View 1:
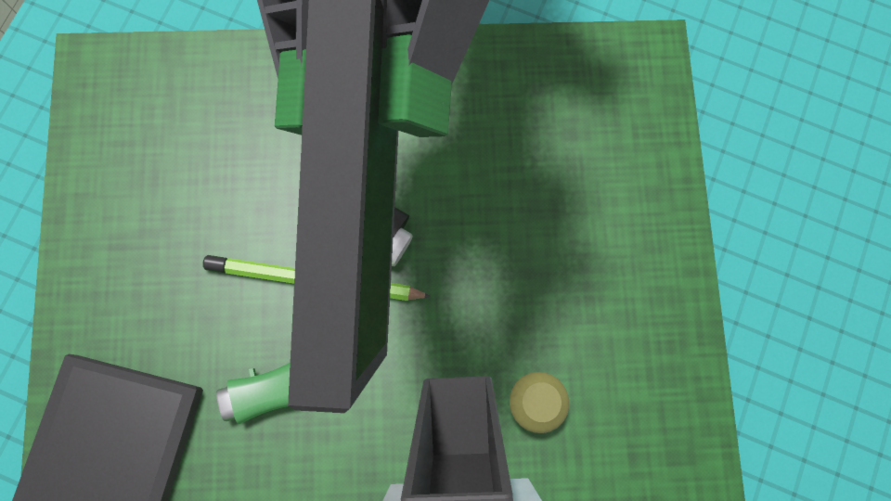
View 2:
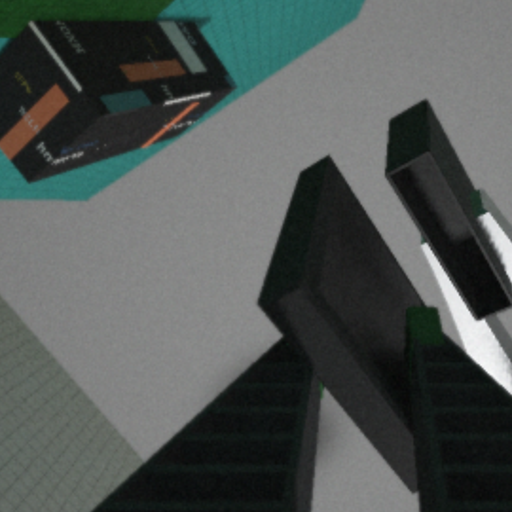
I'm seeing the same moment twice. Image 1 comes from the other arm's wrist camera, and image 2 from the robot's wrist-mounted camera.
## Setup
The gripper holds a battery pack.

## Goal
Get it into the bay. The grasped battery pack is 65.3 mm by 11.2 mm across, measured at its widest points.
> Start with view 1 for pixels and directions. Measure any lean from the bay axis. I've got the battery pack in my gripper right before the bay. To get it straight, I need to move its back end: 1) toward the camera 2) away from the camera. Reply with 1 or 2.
1
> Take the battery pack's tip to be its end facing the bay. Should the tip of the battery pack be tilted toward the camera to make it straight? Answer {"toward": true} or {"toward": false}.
{"toward": false}
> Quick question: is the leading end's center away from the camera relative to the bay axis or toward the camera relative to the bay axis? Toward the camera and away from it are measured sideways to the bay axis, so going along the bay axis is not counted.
Away
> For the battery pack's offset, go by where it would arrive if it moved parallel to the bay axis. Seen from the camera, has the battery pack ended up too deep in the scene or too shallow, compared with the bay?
Too deep
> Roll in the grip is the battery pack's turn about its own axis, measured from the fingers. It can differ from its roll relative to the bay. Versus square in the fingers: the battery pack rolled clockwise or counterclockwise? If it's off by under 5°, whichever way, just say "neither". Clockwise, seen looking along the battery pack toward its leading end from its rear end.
Counterclockwise
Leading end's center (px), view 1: (347, 380)
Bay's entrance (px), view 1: (457, 421)
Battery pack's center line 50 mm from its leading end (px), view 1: (358, 158)
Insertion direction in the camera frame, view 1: [0.05, 1.00, 0.07]
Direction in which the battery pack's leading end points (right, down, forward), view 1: [-0.05, 1.00, 0.00]
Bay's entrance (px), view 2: (455, 245)
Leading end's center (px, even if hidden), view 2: (367, 243)
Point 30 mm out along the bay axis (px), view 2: (461, 296)
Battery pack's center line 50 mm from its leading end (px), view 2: (366, 321)
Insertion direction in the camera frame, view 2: [0.06, -0.64, 0.77]
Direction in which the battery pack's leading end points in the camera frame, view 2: [0.01, -0.55, 0.84]
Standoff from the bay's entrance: 4.7 mm
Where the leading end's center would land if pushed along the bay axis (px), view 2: (368, 235)
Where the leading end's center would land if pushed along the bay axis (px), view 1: (348, 400)
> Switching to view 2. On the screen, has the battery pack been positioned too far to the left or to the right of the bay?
It has been positioned too far to the left.
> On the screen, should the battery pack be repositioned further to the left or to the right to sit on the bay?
It should be repositioned further to the right.
